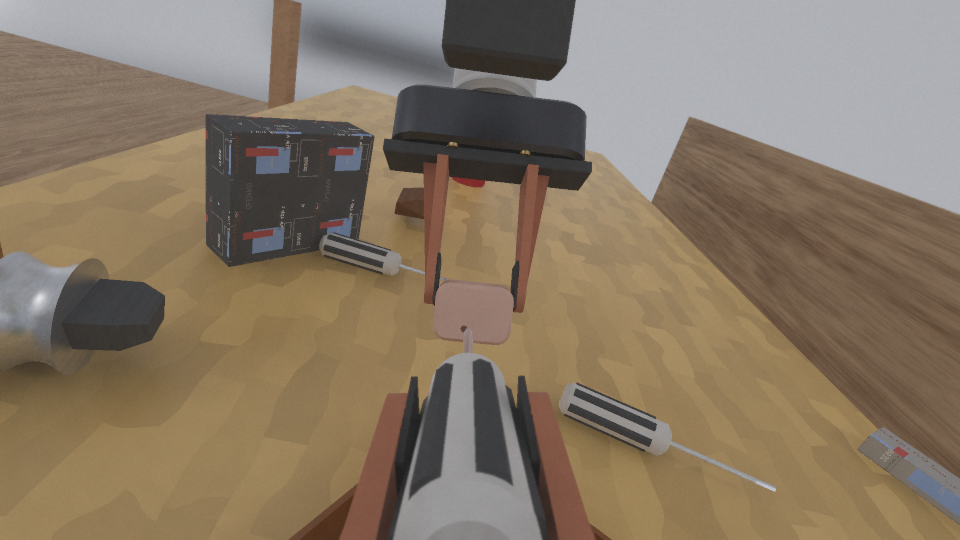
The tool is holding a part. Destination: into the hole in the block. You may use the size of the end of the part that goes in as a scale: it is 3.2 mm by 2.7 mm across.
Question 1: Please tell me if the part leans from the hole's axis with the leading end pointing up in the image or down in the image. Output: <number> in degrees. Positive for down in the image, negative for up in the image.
-1.4

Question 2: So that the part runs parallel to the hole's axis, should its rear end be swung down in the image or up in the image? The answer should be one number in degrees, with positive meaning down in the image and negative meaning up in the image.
-1.4

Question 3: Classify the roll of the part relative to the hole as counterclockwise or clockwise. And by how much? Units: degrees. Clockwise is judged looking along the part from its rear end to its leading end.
Unclear from this view: somewhere between 7.0° clockwise and 26.0° counterclockwise. A closer look or another angle would help.

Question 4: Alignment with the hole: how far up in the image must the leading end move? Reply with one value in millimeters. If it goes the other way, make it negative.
-5

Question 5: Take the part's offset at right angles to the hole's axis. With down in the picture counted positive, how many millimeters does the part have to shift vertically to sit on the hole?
5 mm

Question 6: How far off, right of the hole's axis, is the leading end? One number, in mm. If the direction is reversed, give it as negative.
+2

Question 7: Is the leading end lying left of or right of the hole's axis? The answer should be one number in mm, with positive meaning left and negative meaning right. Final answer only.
-2

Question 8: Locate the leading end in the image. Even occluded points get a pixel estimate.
(468, 332)

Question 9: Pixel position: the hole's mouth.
(464, 329)

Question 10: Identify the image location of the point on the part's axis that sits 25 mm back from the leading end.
(468, 350)

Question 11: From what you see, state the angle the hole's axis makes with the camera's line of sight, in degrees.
11.5

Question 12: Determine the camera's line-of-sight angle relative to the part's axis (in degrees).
13.2

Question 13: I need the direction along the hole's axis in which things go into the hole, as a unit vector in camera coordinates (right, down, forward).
[-0.04, -0.06, 1.00]

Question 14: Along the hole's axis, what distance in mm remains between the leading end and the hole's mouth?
Unclear from nearly end-on: probably 26 to 48 mm. A side view would help.

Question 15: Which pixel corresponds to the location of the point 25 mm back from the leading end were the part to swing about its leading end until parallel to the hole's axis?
(468, 348)

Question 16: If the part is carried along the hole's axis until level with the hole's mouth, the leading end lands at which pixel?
(468, 318)
